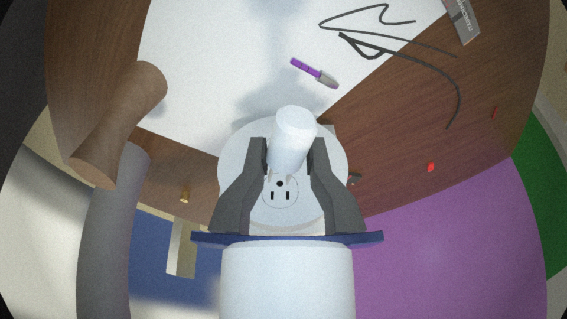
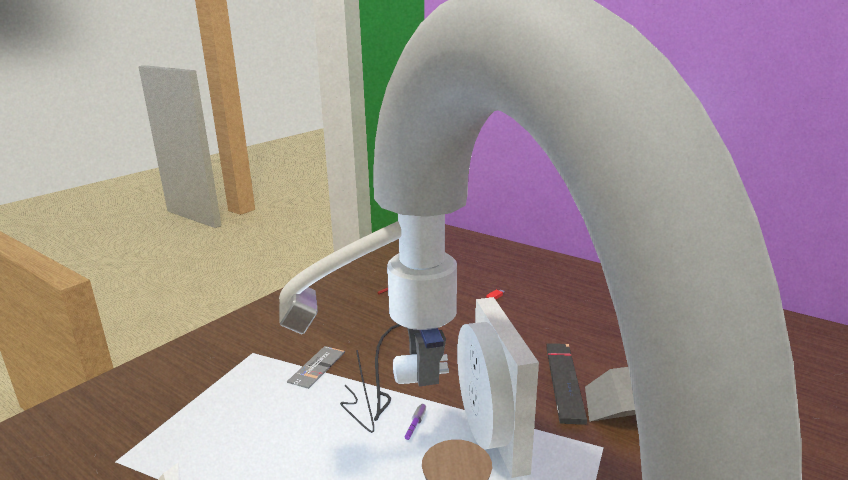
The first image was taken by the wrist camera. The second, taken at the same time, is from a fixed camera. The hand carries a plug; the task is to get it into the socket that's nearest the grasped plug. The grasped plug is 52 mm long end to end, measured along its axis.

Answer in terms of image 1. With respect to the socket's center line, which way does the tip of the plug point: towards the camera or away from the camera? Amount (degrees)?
Towards, 6°

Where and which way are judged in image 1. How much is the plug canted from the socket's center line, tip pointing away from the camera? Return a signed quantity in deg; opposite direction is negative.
-6

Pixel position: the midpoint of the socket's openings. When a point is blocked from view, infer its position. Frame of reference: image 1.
(279, 189)

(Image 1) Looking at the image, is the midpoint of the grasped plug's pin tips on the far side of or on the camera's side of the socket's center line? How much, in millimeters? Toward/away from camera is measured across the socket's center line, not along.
Camera's side, 1 mm

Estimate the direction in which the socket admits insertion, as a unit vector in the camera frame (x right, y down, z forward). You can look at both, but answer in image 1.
[0.00, 0.57, 0.82]

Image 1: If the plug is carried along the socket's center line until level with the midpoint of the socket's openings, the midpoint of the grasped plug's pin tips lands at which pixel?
(279, 190)

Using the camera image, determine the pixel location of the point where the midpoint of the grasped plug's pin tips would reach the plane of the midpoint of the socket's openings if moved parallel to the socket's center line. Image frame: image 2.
(474, 361)

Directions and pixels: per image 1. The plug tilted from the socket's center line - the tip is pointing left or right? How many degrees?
Left, 15°

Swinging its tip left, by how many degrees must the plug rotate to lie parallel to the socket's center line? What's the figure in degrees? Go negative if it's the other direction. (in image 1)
-15

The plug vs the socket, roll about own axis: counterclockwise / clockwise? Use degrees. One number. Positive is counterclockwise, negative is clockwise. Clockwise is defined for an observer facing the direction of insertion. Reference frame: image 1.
-1

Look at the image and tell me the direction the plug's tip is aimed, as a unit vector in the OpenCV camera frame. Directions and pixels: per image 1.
[-0.25, 0.64, 0.72]

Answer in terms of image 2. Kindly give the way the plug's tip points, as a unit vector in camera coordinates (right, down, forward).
[0.99, -0.11, -0.08]

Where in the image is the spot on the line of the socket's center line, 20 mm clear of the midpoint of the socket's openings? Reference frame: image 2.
(454, 364)

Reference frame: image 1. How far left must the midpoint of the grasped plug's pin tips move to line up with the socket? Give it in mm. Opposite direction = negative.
-1

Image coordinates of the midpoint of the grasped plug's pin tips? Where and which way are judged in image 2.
(448, 365)

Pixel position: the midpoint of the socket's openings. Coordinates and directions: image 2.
(474, 361)

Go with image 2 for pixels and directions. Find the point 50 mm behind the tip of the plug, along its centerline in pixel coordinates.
(396, 370)

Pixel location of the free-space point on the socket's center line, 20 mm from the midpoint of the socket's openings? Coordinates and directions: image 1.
(279, 178)

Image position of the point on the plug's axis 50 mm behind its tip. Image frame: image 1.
(297, 119)

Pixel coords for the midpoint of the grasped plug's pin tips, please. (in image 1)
(277, 174)
